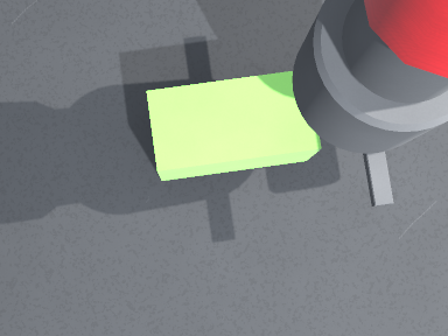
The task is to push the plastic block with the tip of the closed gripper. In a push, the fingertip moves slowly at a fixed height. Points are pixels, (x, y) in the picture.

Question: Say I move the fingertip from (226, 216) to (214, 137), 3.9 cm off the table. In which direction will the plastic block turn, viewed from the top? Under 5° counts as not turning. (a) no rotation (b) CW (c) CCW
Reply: b
